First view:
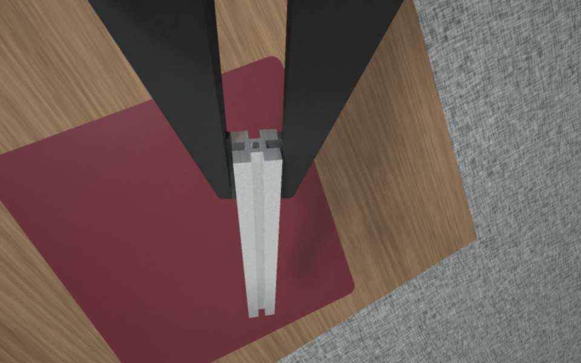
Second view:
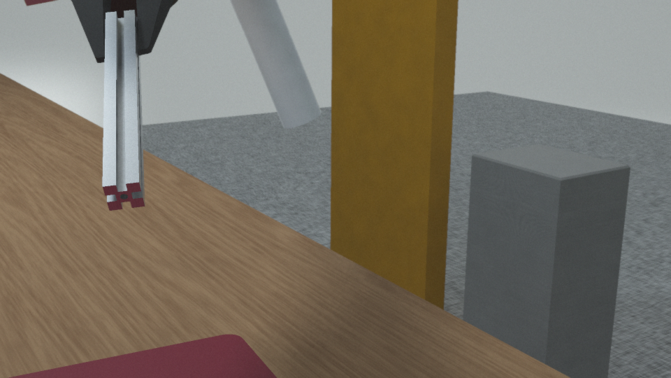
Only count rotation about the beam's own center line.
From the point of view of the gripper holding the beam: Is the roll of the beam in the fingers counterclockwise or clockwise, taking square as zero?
Counterclockwise

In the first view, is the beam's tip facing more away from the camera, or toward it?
Away

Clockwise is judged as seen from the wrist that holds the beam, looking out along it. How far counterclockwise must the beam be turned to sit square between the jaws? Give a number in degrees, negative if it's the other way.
-6.3
